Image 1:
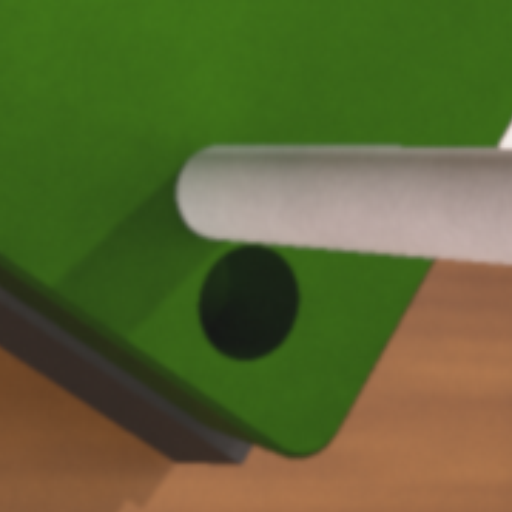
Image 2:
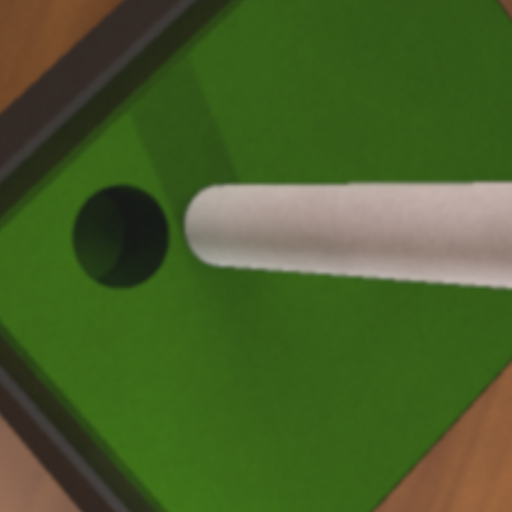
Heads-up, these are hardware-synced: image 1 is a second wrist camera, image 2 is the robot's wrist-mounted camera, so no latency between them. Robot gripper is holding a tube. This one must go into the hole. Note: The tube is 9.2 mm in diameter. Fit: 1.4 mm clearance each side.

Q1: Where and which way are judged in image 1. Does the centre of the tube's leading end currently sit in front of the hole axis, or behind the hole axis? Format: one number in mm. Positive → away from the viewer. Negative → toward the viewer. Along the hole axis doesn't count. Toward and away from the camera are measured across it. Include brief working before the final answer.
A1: Image 1: tip at [218, 192], hole at [249, 303]
Image 2: tip at [220, 225], hole at [121, 236]
Let g be the gap along the axis, d the offset away from image 1's camera, and s the offset downward in image 1
s ≈ -10.2 mm
In image 1 it looks -5.8 mm out along the axis: 0.53 g + 0.85 d + 0.04 s = -5.8
In image 2 it looks 11.4 mm out along the axis: 0.36 g - 0.37 d - 0.86 s = 11.4
Solving: g = 0.5 mm, d = -6.6 mm
Final answer: -6.6

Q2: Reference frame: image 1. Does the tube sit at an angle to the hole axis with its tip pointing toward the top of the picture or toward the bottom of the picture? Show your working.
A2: Tip at [218, 192]
30 mm back along its center line: [386, 200]
If it were straight, that would be at [392, 223]
The difference has a component of 21.0 px toward the top of the picture
At about 11.53 px/mm, that's 21.0 / 11.53 = 1.8 mm
Its tail end leans asin(1.8 / 30) = 3° that way, so its tip points toward the bottom of the picture
Final answer: down

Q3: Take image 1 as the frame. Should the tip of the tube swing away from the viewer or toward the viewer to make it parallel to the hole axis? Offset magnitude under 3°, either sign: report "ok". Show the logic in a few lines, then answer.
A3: Tip at [218, 192]
30 mm back along its center line: [386, 200]
If it were straight, that would be at [392, 223]
The difference has a component of 10.0 px toward the viewer
At about 9.53 px/mm, that's 10.0 / 9.53 = 1.0 mm
Its tail end leans asin(1.0 / 30) = 2° that way, so its tip points away from the viewer
Final answer: ok

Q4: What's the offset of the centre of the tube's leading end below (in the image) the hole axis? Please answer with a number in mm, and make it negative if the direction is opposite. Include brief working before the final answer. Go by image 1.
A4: Tip at [218, 192], hole at [249, 303]
Gap along the axis ≈ 0.5 mm
Pushed straight in, it lands at [215, 192]
Its miss has a component of 101.1 px toward the top of the picture
Scale that way ≈ 9.92 px/mm
Offset = 101.1 / 9.92 = 10.2 mm
Final answer: -10.2

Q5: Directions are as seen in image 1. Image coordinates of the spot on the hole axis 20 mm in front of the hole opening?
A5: [360, 332]

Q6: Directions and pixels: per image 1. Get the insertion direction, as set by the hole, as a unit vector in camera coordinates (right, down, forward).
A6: [-0.44, -0.08, 0.90]

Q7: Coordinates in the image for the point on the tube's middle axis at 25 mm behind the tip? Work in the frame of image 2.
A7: [335, 229]

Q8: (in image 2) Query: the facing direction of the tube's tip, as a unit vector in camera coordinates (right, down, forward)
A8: [-0.42, -0.01, 0.91]

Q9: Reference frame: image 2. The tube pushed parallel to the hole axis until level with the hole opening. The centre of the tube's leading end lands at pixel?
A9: [218, 225]

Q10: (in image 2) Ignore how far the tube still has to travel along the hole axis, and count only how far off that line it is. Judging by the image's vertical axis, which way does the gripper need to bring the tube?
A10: Down

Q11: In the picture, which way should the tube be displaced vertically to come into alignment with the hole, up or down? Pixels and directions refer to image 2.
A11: Down
